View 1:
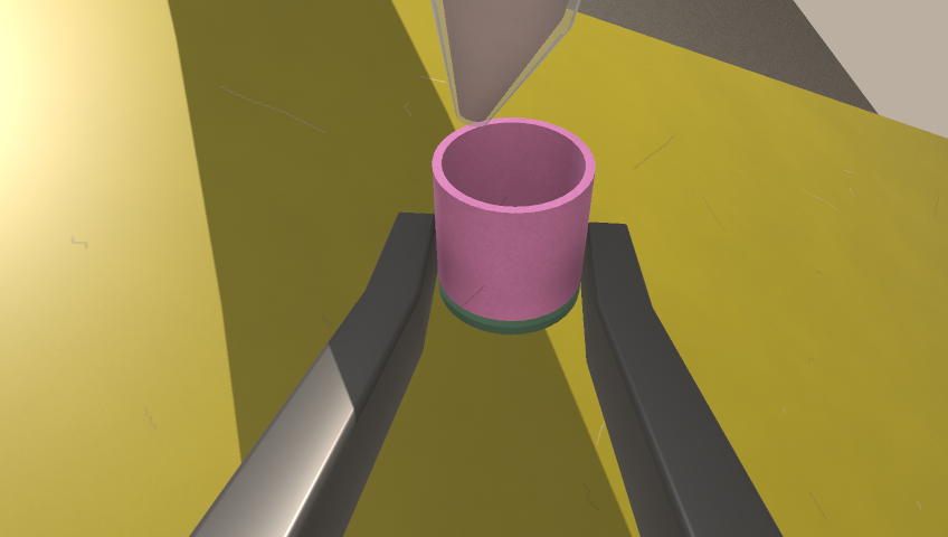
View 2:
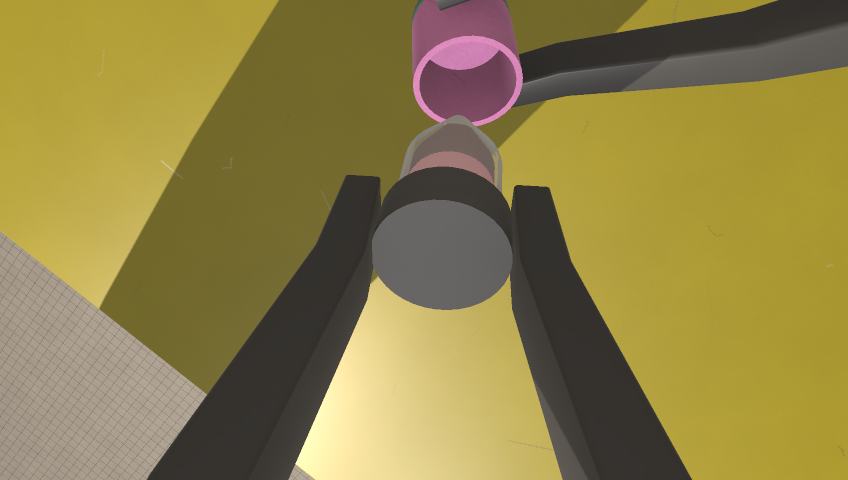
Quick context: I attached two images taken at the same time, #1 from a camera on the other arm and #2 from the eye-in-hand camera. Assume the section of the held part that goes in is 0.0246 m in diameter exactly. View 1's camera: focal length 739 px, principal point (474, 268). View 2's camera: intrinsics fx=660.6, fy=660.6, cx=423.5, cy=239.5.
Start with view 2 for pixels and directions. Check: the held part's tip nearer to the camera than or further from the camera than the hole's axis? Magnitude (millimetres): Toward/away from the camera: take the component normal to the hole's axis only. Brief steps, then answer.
View 2: tip at (458, 125), hole at (467, 84)
View 1: tip at (472, 117), hole at (513, 161)
Let g be the gap along the axis, d the offset away from view 2's camera, and s the offset to the right in view 2
s ≈ -3.6 mm
In view 2 it looks 10.5 mm out along the axis: 0.59 g + 0.81 d + 0.01 s = 10.5
In view 1 it looks -7.9 mm across the axis (right is positive): -0.96 d - 0.29 s = -7.9
Solving: g = 5.1 mm, d = 9.3 mm
Final answer: 9.3 mm further
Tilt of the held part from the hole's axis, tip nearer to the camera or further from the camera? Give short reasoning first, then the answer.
Tip at (458, 125)
50 mm back along its center line: (444, 234)
If it were straight, that would be at (471, 266)
The difference has a component of 29.5 px nearer to the camera
At about 2.89 px/mm, that's 29.5 / 2.89 = 10.2 mm
Its back end leans asin(10.2 / 50) = 12° that way, so its tip points further from the camera
Final answer: Further
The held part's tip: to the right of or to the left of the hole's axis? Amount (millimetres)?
3.6 mm left
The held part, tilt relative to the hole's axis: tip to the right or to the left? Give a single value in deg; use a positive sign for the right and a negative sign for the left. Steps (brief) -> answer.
Tip at (458, 125)
50 mm back along its center line: (444, 234)
If it were straight, that would be at (471, 266)
The difference has a component of 23.0 px to the left
At about 4.51 px/mm, that's 23.0 / 4.51 = 5.1 mm
Its back end leans asin(5.1 / 50) = 6° that way, so its tip points to the right
Final answer: +6
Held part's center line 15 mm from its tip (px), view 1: (491, 42)
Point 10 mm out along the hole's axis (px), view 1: (515, 113)
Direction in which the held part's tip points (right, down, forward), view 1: [-0.22, 0.72, 0.65]
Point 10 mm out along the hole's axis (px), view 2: (470, 107)
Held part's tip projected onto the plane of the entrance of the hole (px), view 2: (457, 113)
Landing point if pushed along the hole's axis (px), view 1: (472, 141)
